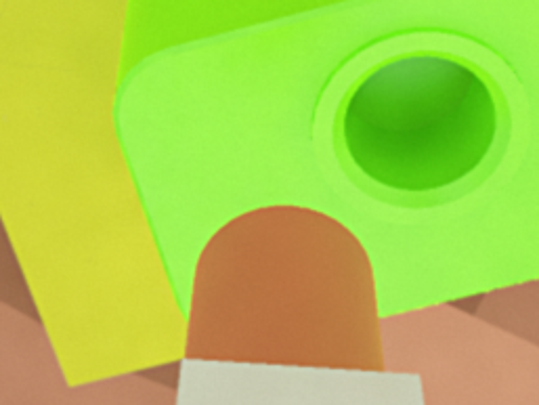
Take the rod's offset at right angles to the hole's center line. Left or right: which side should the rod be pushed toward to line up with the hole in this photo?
right

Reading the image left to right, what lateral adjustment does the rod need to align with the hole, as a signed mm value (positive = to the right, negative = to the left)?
+18.7 mm

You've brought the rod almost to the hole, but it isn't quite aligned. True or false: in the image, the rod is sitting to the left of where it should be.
True

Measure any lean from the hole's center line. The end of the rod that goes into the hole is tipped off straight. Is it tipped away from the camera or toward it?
away

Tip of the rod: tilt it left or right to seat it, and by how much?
Left by 2°

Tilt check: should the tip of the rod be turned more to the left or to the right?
left

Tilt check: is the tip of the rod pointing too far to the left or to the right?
right
